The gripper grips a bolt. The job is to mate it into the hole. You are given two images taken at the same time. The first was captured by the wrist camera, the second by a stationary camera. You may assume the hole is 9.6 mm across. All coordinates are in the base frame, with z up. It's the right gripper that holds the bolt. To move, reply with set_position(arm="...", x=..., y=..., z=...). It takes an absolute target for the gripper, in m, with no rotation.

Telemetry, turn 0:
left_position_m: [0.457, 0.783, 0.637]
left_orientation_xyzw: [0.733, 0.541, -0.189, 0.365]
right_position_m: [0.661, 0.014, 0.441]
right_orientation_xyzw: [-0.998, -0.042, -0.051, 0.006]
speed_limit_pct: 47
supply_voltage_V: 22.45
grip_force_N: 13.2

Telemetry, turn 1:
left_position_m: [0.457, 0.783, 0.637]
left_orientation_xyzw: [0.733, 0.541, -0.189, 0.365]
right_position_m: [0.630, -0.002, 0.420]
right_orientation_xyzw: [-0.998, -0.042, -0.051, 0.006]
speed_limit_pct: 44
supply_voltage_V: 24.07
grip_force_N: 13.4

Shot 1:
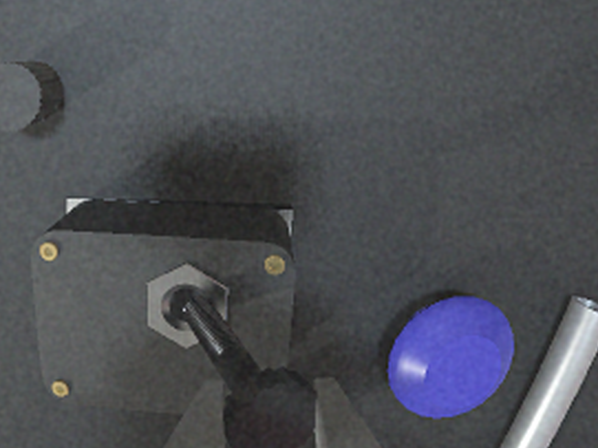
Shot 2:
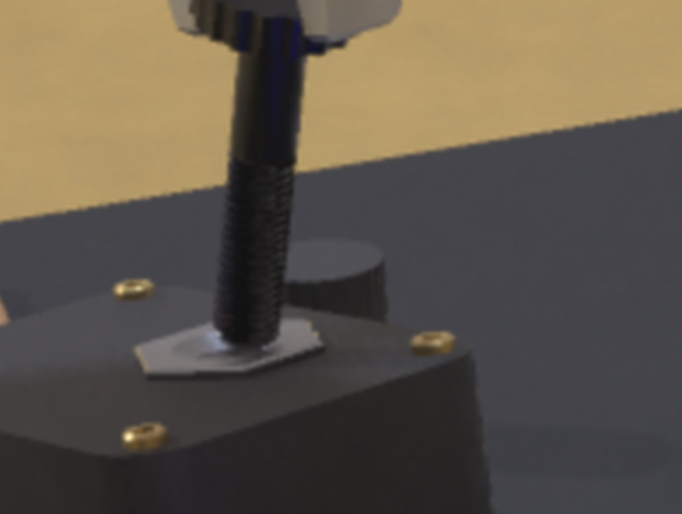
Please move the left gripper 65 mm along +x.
set_position(arm="left", x=0.522, y=0.783, z=0.637)
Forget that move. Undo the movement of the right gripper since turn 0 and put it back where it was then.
set_position(arm="right", x=0.661, y=0.014, z=0.441)
